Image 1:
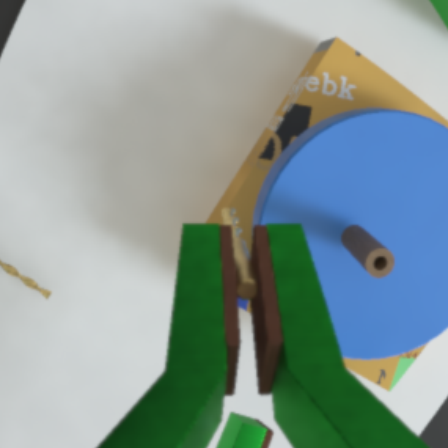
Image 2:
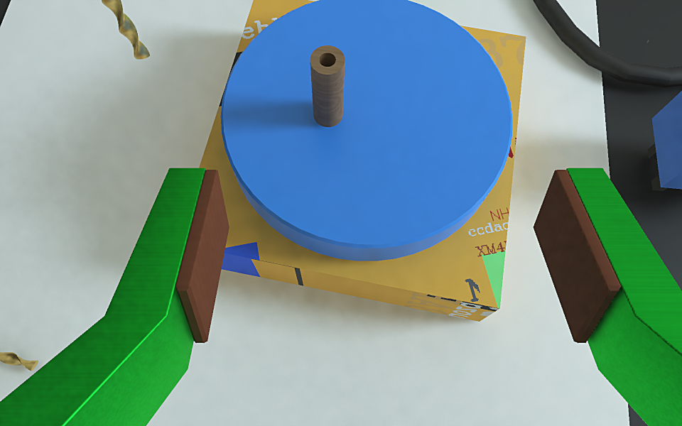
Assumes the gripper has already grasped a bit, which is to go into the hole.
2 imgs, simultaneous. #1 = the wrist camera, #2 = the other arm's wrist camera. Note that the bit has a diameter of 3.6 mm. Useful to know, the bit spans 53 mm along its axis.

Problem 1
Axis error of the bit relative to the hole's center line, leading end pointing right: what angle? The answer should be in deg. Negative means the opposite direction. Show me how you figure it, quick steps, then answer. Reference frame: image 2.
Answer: Leading end at (142,56)
10 mm back along its center line: (126,27)
If it were straight, that would be at (127,27)
The difference has a component of 0.9 px left
At about 4.72 px/mm, that's 0.9 / 4.72 = 0.2 mm
Its tail end leans asin(0.2 / 10) = 1° that way, so its leading end points right
So: 1

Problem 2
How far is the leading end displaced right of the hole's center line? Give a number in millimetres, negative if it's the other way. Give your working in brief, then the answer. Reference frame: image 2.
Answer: Leading end at (142,56), hole at (327,59)
Gap along the axis ≈ 2.0 mm
Pushed straight in, it lands at (145,61)
Its miss has a component of 176.4 px left
Scale that way ≈ 4.21 px/mm
Offset = 176.4 / 4.21 = 41.9 mm
So: -41.9

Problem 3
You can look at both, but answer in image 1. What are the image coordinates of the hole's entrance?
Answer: (380,263)

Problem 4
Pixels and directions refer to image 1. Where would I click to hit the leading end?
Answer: (228,211)

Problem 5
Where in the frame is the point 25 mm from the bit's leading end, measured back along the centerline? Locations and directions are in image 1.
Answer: (235,239)

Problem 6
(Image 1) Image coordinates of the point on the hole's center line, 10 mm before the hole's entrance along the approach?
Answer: (393,275)

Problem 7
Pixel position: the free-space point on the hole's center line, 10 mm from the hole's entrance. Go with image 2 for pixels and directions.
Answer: (327,31)

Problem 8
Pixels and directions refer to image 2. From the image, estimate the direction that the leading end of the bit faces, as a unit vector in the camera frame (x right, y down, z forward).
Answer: [0.01, 0.34, 0.94]

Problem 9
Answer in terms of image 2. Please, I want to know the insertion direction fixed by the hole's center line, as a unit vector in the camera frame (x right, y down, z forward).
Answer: [-0.01, 0.35, 0.94]

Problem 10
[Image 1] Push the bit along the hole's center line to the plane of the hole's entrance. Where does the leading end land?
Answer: (228,209)

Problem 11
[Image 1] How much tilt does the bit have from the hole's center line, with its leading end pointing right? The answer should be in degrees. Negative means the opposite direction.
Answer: 1
